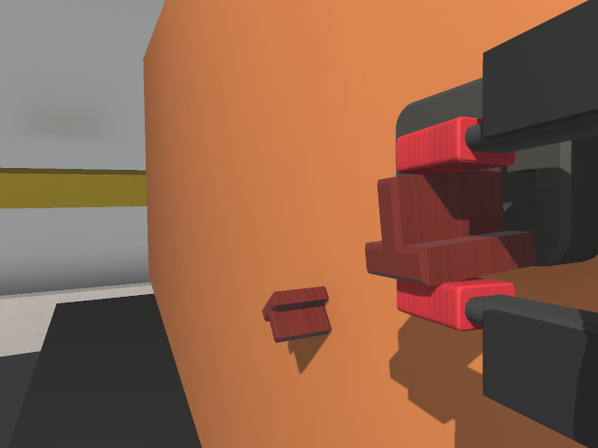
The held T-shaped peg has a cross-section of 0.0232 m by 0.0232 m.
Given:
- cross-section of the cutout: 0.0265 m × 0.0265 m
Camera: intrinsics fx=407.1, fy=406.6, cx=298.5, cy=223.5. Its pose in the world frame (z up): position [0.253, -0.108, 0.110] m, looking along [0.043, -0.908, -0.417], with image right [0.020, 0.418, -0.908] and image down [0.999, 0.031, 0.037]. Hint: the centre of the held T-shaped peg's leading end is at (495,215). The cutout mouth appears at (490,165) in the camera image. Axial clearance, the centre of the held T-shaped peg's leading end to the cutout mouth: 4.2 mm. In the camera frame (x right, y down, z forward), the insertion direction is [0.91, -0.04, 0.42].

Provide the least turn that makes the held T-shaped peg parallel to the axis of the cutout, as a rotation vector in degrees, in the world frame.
[-2, -4, 0]
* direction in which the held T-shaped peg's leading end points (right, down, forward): [0.92, -0.10, 0.38]
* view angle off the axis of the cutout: 40°

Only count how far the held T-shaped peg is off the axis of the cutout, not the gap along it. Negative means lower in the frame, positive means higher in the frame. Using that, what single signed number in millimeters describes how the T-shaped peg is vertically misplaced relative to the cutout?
-13.3 mm

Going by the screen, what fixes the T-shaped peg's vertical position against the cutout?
Bring it higher

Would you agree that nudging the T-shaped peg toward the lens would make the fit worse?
Yes

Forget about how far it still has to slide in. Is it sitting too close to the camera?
Yes
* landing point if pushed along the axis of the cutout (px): (506,215)

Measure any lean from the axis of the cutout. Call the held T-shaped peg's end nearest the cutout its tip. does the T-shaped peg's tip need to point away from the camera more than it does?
yes

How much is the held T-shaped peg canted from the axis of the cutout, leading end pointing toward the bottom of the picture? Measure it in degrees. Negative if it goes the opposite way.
-4

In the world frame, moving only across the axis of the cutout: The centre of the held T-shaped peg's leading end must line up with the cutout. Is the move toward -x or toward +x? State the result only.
-x

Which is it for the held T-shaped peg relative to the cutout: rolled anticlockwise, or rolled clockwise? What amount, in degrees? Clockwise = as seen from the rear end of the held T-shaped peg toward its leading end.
2° anticlockwise

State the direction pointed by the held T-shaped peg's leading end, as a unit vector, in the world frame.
[-0.07, 0.04, -1.00]
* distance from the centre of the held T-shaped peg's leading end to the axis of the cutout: 14.4 mm
